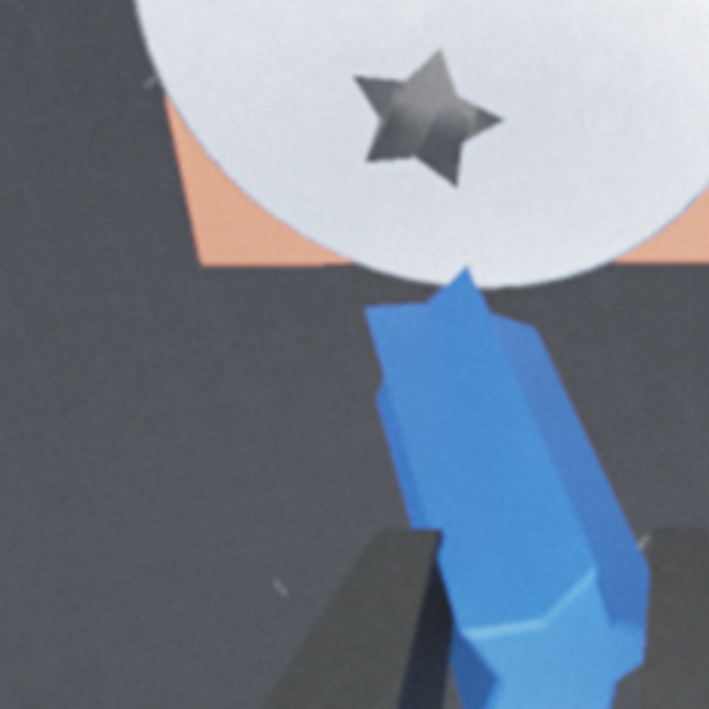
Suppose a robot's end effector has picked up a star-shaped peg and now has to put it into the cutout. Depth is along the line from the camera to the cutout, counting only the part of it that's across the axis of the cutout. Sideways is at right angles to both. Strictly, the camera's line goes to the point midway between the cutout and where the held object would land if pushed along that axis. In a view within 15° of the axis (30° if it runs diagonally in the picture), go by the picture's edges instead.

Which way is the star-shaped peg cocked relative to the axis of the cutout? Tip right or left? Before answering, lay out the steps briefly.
Tip at (445, 340)
30 mm back along its center line: (523, 552)
If it were straight, that would be at (364, 569)
The difference has a component of 139.5 px right
At about 15.09 px/mm, that's 139.5 / 15.09 = 9.2 mm
Its tail end leans asin(9.2 / 30) = 18° that way, so its tip points left
Answer: Left
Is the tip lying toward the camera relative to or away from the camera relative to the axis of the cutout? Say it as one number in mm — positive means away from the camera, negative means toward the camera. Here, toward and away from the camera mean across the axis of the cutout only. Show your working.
Tip at (445, 340), cutout at (424, 119)
Gap along the axis ≈ 27.9 mm
Pushed straight in, it lands at (495, 197)
Its miss has a component of 44.1 px away from the camera
Scale that way ≈ 9.15 px/mm
Offset = 44.1 / 9.15 = 4.8 mm
Answer: 4.8
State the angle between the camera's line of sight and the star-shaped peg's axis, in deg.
31
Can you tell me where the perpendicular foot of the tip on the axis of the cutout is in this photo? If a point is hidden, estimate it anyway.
(358, 253)
